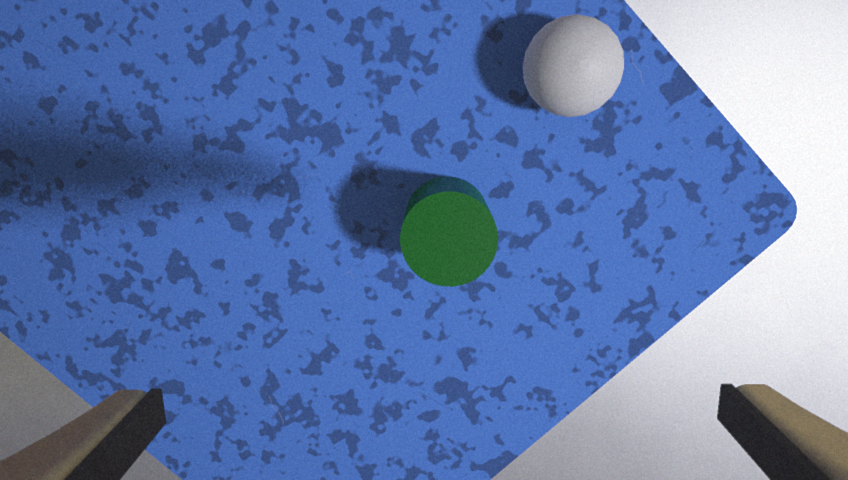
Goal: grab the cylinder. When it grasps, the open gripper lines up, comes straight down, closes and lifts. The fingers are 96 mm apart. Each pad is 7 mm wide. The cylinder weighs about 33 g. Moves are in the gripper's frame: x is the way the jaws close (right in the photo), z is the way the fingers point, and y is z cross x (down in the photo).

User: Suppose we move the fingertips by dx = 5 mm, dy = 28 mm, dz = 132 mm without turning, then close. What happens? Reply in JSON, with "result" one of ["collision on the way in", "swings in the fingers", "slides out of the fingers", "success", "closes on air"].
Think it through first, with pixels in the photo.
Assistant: Open fingertips: (331, 300) and (570, 297)
Their height above the table: 16 mm
Way in: clear.
Between the pads: nothing. They close 9 mm to the side of it.
Answer: {"result": "closes on air"}

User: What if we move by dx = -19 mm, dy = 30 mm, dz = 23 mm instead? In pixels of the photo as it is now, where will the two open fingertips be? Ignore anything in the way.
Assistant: (144, 472) and (570, 469)

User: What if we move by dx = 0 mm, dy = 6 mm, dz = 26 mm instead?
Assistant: (220, 371) and (659, 366)

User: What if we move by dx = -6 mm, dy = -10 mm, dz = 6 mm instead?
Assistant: (140, 337) and (671, 331)
